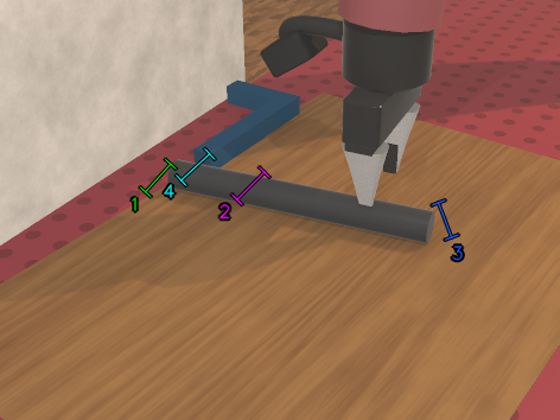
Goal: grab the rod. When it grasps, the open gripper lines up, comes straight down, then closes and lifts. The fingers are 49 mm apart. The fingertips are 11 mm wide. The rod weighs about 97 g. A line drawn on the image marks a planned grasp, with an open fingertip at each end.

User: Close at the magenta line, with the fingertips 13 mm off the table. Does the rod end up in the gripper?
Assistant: Yes.
